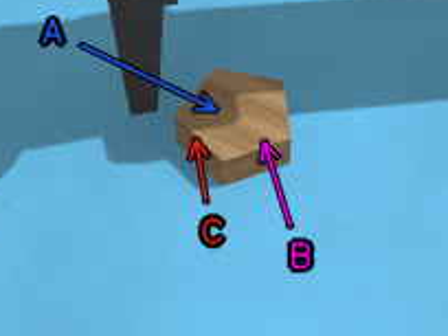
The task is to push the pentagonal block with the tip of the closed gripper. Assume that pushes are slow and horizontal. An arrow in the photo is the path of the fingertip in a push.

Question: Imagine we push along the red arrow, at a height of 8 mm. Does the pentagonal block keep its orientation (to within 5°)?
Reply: No

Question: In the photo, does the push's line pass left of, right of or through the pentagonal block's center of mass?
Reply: Left of it

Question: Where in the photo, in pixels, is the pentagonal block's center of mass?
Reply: (236, 125)

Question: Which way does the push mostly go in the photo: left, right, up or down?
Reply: up

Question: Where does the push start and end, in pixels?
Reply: From (206, 201) to (196, 140)
